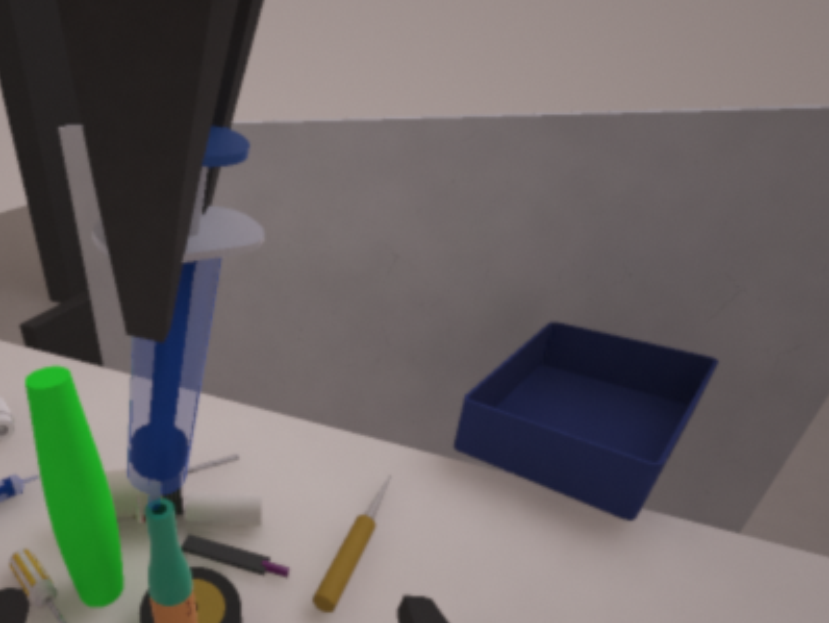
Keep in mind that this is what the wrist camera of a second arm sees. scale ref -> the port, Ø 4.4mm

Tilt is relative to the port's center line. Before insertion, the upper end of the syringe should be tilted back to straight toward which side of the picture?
Left

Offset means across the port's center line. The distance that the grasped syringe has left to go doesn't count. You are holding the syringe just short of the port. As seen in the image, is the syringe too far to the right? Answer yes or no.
No

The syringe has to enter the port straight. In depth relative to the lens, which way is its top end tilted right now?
Toward the lens
